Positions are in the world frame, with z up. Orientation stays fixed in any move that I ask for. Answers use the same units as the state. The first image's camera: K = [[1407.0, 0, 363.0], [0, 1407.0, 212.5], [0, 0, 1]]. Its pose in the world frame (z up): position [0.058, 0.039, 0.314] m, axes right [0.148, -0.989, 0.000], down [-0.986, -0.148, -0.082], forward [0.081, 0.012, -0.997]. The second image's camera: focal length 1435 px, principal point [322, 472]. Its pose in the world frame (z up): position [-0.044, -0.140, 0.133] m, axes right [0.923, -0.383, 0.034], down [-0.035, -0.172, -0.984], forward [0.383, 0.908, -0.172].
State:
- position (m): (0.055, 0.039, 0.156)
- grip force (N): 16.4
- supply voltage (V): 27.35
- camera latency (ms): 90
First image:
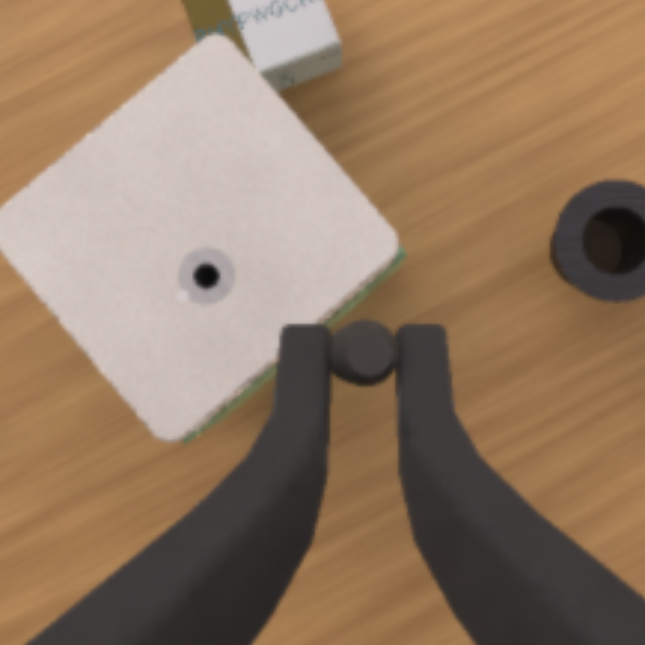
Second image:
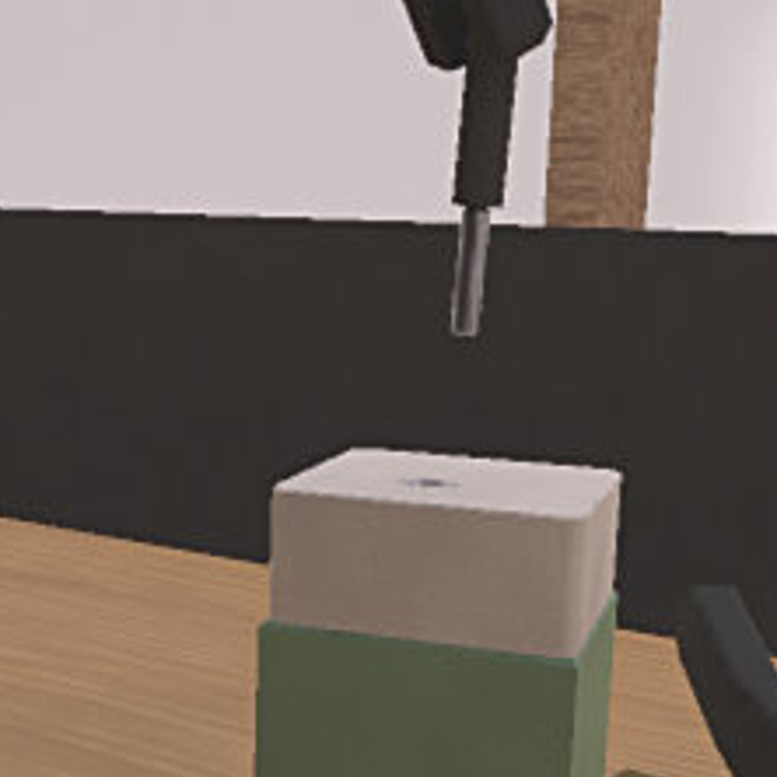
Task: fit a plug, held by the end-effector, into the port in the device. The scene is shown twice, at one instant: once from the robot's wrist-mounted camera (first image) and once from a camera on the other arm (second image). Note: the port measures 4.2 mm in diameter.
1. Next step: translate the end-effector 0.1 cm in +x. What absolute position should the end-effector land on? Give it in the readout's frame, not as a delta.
(0.056, 0.039, 0.156)
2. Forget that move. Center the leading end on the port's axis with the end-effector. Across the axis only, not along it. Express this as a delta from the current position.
(0.008, 0.024, 0.000)
